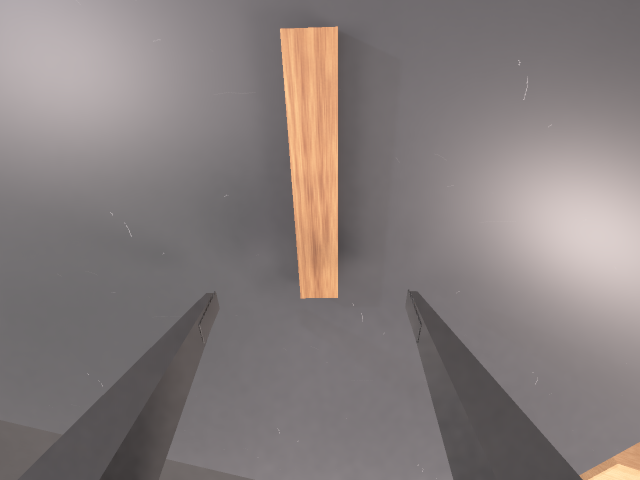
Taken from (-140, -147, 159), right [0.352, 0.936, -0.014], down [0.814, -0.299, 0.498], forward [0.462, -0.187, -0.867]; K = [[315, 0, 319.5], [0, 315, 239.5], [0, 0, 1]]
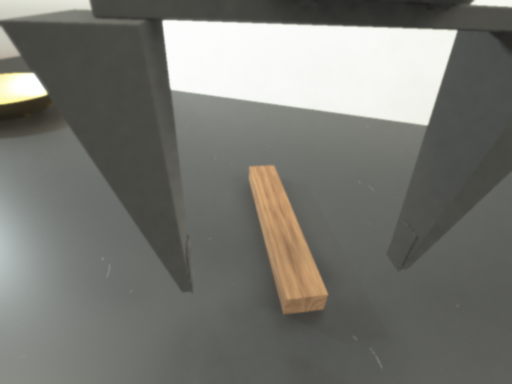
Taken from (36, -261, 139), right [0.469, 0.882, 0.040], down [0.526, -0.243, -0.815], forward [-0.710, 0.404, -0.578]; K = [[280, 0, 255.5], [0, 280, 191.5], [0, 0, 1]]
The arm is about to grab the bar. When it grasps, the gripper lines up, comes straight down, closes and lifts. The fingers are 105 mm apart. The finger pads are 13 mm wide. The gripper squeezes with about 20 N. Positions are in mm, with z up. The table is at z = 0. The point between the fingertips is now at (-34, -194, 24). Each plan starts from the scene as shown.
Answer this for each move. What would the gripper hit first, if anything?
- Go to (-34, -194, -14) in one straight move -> The table
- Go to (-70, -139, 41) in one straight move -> Nothing
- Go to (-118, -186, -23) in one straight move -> The table
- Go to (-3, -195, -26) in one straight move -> The table
